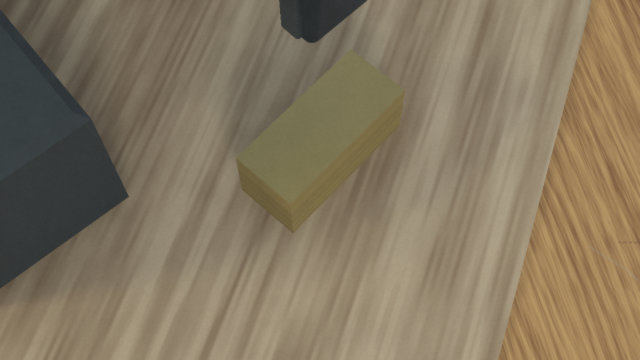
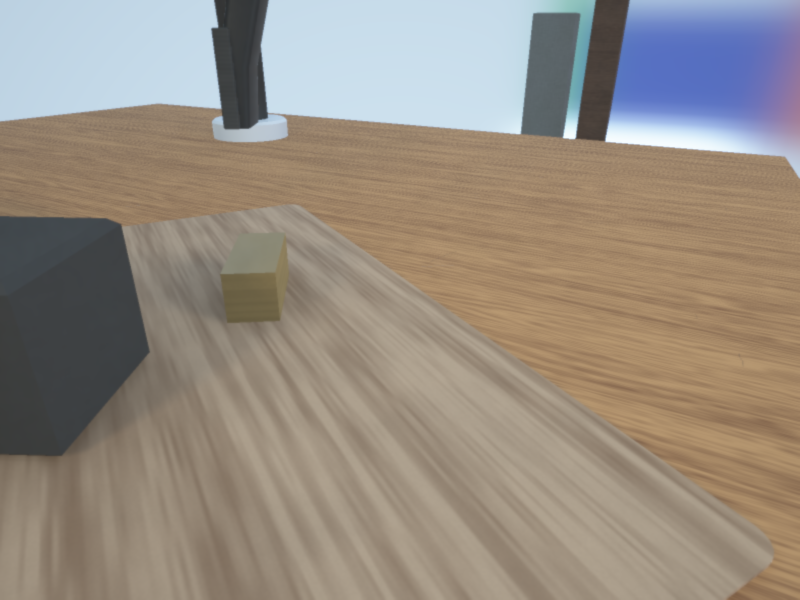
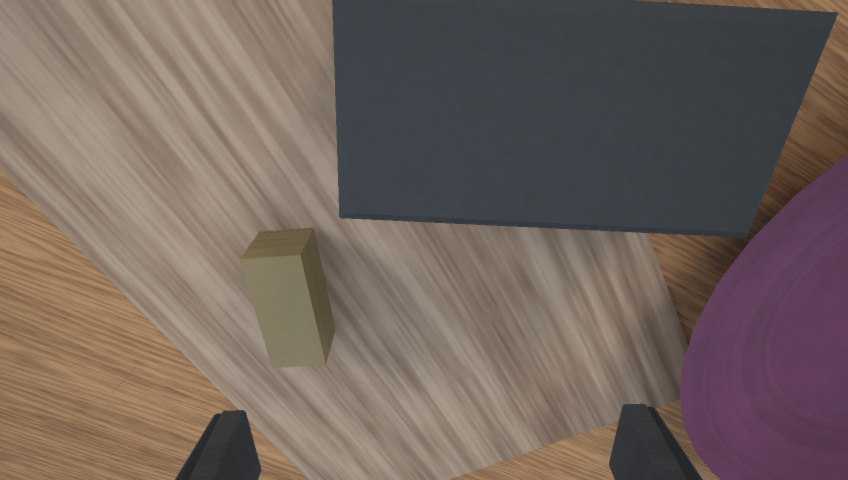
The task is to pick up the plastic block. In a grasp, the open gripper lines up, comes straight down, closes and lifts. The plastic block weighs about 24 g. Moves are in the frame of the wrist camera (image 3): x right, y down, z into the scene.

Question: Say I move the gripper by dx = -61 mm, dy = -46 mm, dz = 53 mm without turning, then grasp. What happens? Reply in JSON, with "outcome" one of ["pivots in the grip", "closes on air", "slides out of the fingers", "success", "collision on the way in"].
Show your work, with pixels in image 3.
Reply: Open fingertips: (150, 268) and (406, 263)
Their height above the table: 10 mm
Way in: clear.
The fingers overlap it by 13 mm from their tips.
Width at the pads: 23 mm
Once gripped, the pads press on it head-on.
Weight: about 24 g
Center of mass: (292, 298), 16 mm horizontally from the middle of where it's gripped
The pads can hold that.
Answer: {"outcome": "success"}
